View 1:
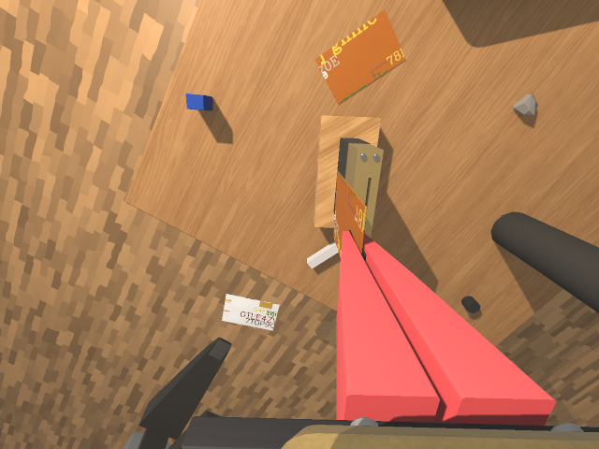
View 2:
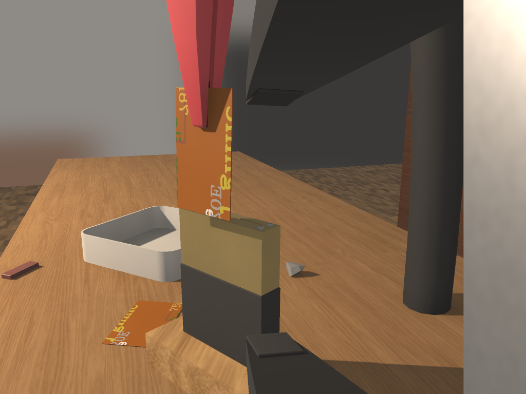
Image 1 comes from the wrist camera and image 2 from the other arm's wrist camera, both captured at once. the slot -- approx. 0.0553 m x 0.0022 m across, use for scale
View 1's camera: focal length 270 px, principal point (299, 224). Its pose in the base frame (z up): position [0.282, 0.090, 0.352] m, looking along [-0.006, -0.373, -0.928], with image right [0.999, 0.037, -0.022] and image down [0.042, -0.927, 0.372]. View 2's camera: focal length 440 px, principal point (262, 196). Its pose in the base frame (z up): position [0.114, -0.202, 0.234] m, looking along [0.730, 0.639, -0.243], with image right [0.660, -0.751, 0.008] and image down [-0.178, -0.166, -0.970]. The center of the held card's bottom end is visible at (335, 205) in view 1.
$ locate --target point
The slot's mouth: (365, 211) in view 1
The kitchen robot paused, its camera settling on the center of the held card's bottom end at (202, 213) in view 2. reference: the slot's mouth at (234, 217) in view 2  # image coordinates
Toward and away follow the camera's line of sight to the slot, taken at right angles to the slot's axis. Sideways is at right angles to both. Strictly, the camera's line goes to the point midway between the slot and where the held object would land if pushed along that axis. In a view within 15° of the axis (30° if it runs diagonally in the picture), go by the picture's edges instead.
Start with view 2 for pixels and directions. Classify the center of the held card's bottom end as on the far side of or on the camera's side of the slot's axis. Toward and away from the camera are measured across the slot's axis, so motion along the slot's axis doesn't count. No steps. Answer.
camera's side
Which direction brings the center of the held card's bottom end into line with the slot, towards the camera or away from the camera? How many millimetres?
away, 13.2 mm
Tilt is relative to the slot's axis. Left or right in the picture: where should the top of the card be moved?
Left
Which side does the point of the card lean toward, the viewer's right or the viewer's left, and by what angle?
The viewer's left, 2°
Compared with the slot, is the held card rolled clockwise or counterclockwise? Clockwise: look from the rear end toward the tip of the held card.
counterclockwise
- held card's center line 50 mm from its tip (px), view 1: (347, 230)
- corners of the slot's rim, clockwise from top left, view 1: (368, 178), (371, 178), (362, 241), (360, 241)
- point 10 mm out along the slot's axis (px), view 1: (368, 215)
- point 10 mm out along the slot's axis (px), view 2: (233, 203)
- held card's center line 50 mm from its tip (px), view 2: (202, 142)
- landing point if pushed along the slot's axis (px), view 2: (202, 223)
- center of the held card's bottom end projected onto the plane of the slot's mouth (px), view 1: (335, 203)
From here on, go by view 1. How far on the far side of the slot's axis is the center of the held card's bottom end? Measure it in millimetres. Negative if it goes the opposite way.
-17.9
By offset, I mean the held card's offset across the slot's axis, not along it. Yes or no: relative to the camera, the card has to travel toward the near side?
No
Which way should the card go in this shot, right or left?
It should go right.
